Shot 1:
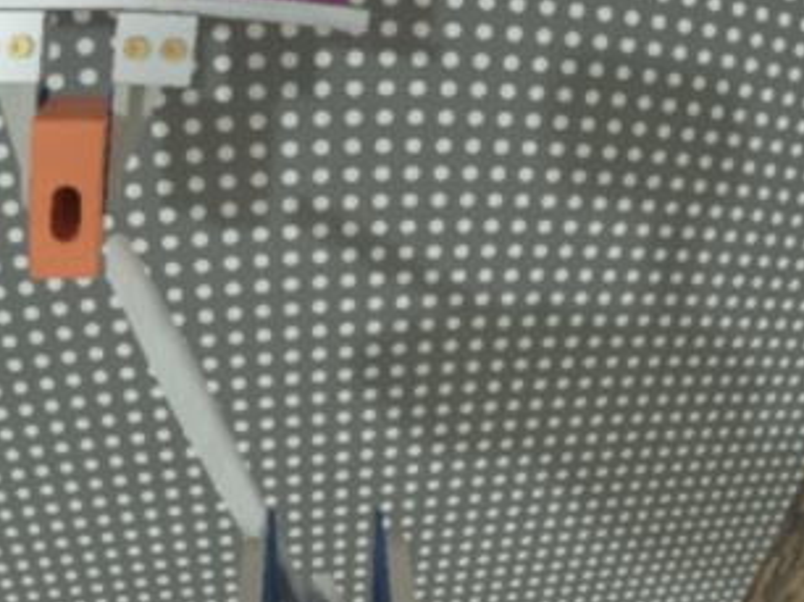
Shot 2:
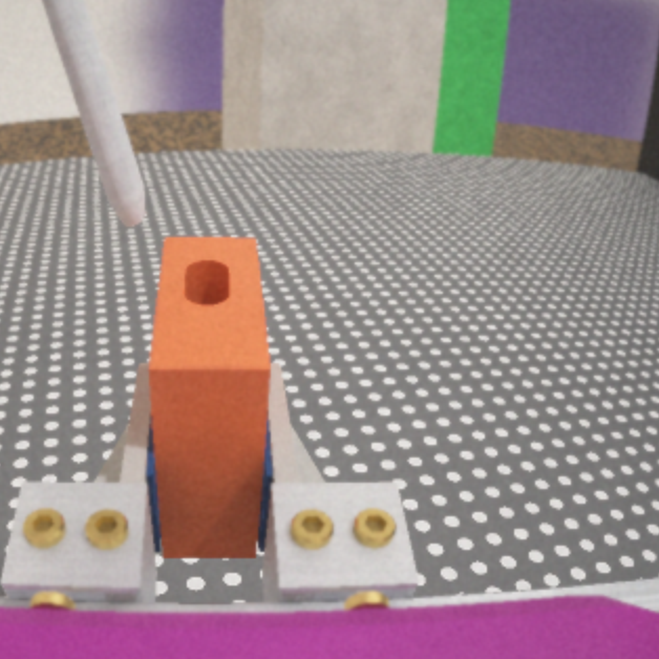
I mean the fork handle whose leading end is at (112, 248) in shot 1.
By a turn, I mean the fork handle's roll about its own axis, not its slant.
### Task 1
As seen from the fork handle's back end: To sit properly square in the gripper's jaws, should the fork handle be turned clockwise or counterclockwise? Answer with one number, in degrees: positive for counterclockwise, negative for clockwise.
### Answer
15
